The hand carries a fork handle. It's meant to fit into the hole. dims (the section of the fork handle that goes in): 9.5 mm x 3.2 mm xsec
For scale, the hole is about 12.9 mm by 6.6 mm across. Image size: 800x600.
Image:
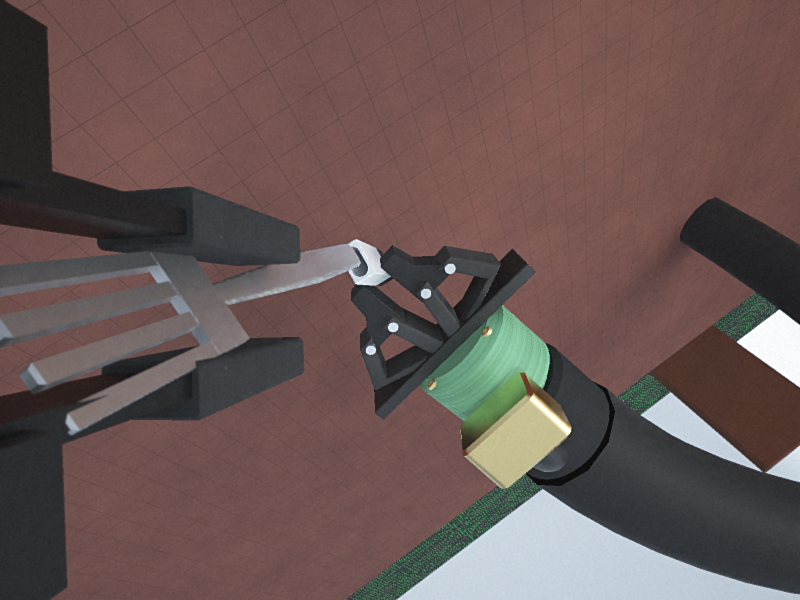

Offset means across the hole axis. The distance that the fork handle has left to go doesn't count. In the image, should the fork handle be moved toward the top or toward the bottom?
Bottom
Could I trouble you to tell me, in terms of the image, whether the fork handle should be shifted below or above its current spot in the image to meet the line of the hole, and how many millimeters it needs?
Below, 2 mm
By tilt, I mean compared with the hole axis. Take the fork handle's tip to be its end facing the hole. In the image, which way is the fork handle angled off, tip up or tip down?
Tip up
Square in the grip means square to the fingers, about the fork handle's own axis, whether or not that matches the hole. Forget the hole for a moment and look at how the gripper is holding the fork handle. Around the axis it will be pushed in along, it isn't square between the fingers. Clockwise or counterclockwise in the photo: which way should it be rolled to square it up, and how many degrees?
clockwise, 31 degrees
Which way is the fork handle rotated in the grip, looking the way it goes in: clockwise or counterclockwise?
counterclockwise
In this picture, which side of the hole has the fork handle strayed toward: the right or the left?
It has strayed toward the right.
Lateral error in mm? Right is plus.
2 mm
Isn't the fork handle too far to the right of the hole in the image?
Yes
